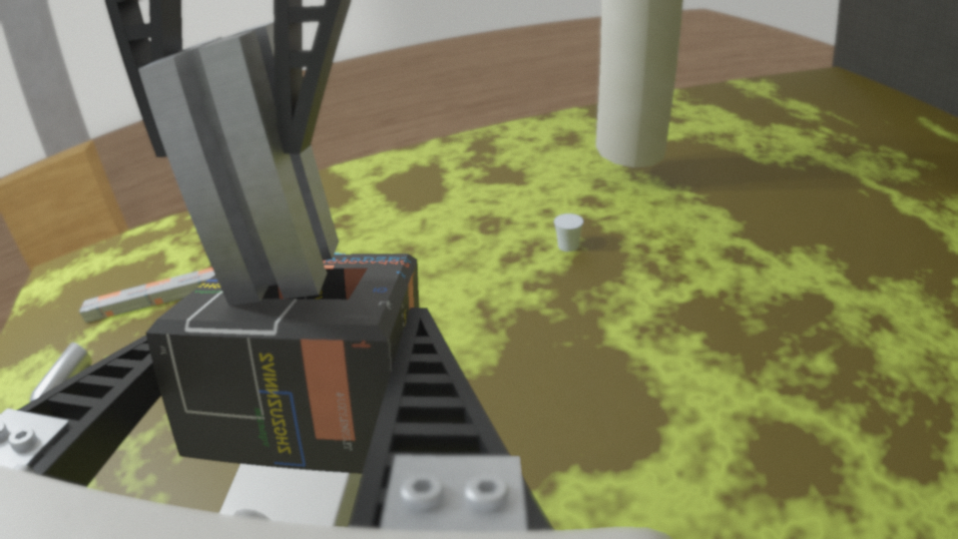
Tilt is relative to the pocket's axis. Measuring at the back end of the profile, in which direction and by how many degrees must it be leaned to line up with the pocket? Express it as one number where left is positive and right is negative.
-13°

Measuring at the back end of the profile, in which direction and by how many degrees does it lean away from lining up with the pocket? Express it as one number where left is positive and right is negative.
+13°

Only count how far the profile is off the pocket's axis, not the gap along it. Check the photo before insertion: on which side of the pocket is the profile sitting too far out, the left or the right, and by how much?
The left, 5.8 mm

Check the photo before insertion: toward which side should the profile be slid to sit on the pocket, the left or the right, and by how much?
The right, 5.8 mm

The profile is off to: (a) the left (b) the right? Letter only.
a

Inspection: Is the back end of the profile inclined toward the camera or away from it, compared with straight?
The back end is inclined 11° toward the camera.

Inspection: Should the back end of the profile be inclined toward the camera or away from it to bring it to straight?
The back end should be inclined 11° away from the camera.

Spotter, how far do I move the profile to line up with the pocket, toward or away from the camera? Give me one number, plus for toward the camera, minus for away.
-3.6 mm

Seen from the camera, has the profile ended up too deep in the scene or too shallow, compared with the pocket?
Too shallow
